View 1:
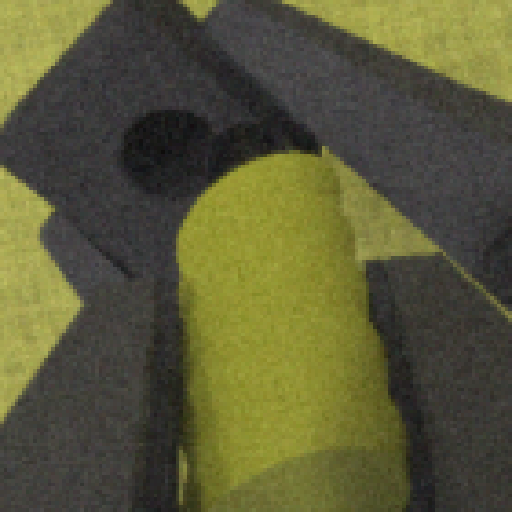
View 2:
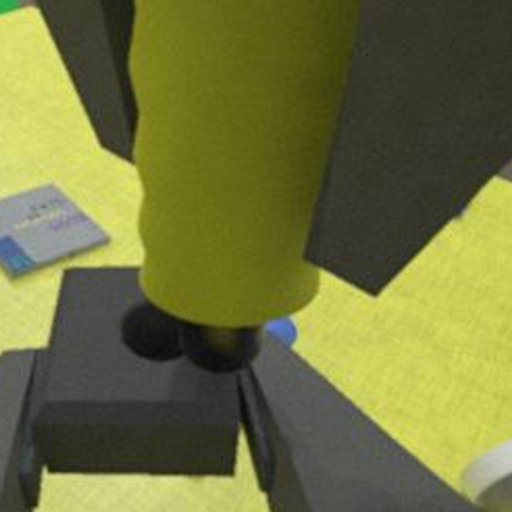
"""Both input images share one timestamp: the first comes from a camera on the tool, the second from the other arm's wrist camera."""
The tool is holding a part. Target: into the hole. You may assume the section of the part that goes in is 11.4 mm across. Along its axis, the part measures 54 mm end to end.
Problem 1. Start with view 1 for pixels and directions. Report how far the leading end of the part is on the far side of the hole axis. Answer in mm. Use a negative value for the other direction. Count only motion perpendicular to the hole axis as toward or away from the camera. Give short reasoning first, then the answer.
View 1: tip at [249, 161], hole at [171, 157]
View 2: tip at [219, 340], hole at [162, 327]
Let g be the gap along the axis, d the offset away from view 1's camera, and s the offset to the right in view 1
s ≈ 9.5 mm
In view 1 it looks -2.2 mm out along the axis: 0.47 g + 0.88 d - 0.07 s = -2.2
In view 2 it looks -2.2 mm out along the axis: 0.7 g - 0.34 d - 0.63 s = -2.2
Solving: g = 3.6 mm, d = -3.7 mm
Answer: -3.7

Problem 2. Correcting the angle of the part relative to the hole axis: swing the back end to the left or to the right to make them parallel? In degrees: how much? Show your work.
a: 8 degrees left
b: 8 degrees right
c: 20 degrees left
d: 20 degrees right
Tip at [249, 161]
50 mm back along its center line: [291, 482]
If it were straight, that would be at [207, 449]
The difference has a component of 91.0 px to the right
At about 12.5 px/mm, that's 91.0 / 12.5 = 7.3 mm
Its back end leans asin(7.3 / 50) = 8° that way, so its tip points to the left
Answer: a

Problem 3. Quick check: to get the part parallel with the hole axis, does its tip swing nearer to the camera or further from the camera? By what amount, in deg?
further, 2 degrees
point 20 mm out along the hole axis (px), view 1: [147, 240]
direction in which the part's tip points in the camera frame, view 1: [-0.04, -0.57, 0.82]
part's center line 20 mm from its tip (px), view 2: [233, 239]
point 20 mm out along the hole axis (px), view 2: [156, 219]
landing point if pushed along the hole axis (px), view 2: [218, 357]
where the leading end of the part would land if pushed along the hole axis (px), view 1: [251, 148]

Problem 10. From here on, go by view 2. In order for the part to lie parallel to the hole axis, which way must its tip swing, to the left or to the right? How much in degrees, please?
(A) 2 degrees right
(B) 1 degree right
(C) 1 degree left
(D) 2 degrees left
A

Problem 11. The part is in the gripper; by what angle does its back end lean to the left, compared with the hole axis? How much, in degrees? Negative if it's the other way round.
-2
